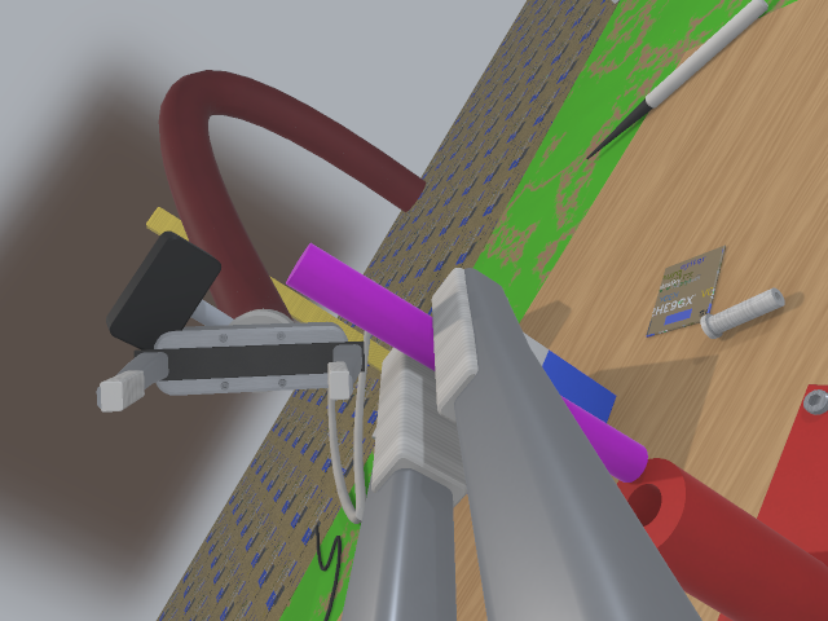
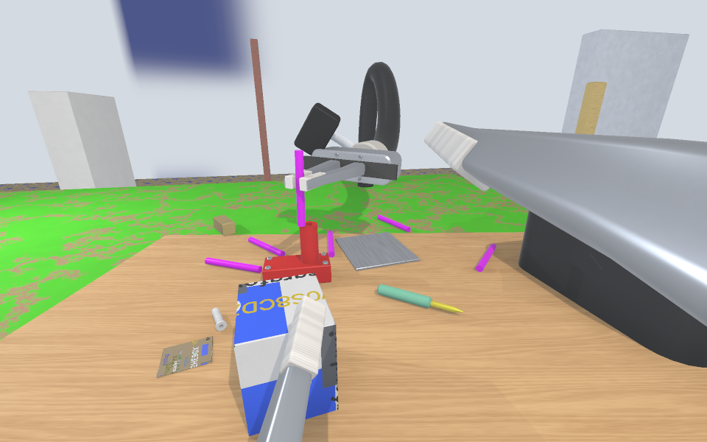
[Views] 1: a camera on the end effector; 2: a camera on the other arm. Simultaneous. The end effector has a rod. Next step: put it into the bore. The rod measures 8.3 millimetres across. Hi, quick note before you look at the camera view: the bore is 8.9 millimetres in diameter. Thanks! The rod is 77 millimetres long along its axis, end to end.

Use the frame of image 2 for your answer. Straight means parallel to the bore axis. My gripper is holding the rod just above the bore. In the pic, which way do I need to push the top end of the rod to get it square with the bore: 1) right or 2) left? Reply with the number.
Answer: 2

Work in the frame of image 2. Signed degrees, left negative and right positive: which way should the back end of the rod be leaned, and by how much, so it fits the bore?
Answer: -2°

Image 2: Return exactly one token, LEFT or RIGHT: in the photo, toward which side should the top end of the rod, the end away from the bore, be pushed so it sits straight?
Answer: LEFT

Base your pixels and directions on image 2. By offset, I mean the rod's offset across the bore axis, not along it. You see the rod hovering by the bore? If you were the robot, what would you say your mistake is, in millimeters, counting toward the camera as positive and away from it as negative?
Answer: +6.3 mm

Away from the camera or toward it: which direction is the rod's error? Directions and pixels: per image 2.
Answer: Toward the camera.

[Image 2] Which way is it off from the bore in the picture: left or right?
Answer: Left
